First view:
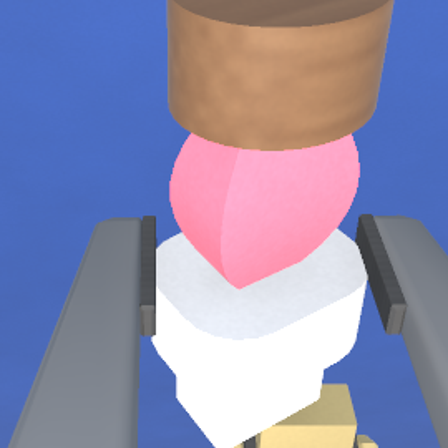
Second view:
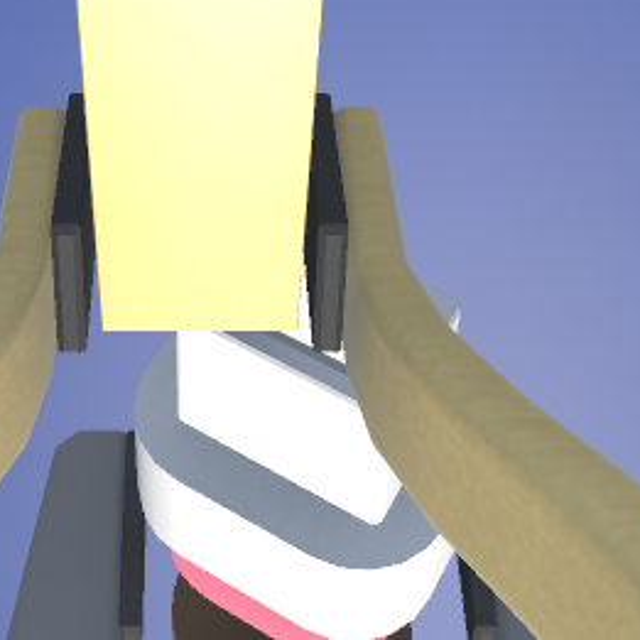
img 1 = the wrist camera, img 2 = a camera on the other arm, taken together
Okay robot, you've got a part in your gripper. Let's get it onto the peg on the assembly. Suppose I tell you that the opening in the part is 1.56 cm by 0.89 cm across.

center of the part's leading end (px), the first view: (247, 397)
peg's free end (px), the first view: (305, 404)
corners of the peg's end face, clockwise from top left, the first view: (256, 384), (347, 384), (357, 425), (261, 425)
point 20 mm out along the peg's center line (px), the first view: (318, 312)
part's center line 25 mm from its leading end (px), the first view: (257, 279)
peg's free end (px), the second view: (199, 287)
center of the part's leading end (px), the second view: (318, 305)
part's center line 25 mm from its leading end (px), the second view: (303, 472)
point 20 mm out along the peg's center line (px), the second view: (199, 424)
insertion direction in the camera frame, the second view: [0.00, -0.73, -0.68]
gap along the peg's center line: 2.1 mm
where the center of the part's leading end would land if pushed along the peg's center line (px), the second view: (319, 290)
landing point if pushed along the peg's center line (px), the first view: (246, 405)

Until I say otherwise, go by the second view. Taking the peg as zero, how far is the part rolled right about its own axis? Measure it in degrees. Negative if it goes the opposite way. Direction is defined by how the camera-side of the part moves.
-32

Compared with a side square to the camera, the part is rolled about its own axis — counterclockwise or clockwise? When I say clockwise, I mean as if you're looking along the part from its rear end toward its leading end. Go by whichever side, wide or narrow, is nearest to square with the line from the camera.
counterclockwise

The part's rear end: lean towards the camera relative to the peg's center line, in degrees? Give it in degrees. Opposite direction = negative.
1

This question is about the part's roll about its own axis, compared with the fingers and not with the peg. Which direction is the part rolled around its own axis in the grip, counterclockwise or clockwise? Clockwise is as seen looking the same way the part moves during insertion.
counterclockwise
